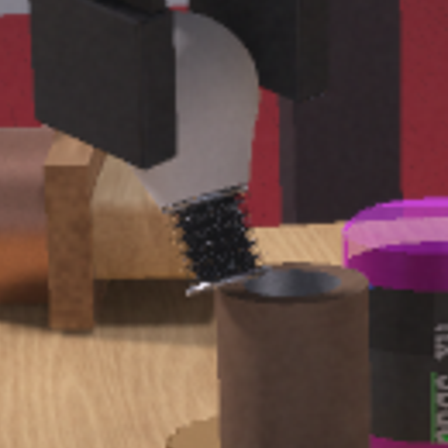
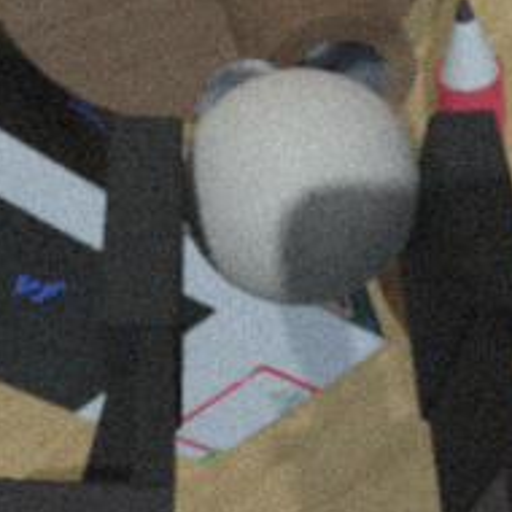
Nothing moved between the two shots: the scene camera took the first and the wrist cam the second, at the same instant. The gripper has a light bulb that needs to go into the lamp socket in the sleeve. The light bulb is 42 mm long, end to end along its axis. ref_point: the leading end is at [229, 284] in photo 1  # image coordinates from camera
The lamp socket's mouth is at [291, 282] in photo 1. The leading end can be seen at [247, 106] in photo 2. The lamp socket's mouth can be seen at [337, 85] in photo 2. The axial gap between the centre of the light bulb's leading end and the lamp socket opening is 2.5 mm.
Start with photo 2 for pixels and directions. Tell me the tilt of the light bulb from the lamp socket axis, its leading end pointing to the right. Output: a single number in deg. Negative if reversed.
-7
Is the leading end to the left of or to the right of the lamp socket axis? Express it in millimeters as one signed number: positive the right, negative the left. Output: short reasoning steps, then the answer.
Leading end at [247, 106], lamp socket at [337, 85]
Gap along the axis ≈ 2.5 mm
Pushed straight in, it lands at [244, 94]
Its miss has a component of 90.4 px to the left
Scale that way ≈ 7.28 px/mm
Offset = 90.4 / 7.28 = 12.4 mm
Answer: -12.4
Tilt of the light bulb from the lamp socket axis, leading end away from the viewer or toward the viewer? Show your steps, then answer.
If it were straight, the light bulb would be seen about 41° from end-on
It's seen about 20° from end-on
Its back end leans 41 - 20 = 21° toward the viewer, so its leading end points away from the viewer
Answer: away
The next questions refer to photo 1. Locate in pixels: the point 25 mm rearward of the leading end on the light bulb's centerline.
[184, 126]
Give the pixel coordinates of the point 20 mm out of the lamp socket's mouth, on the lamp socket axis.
[289, 156]
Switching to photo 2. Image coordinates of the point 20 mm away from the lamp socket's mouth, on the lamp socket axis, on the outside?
[378, 181]
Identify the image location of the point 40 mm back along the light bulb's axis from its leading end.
[324, 225]
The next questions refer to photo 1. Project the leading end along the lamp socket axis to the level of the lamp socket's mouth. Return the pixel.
[230, 300]
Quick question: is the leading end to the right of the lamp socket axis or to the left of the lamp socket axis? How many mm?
left, 9.5 mm
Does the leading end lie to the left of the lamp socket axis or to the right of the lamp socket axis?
left
